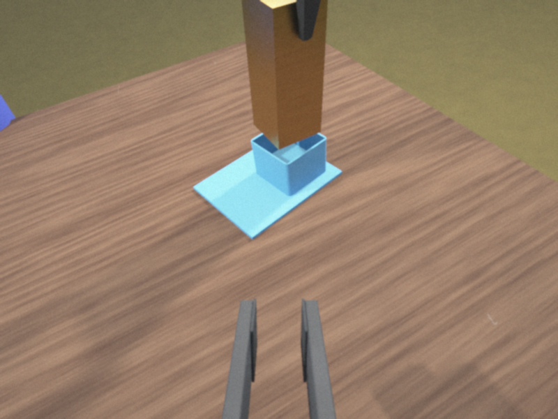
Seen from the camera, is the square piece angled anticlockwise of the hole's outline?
No

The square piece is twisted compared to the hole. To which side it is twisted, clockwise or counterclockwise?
Clockwise

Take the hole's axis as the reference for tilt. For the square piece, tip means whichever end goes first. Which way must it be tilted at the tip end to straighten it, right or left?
right
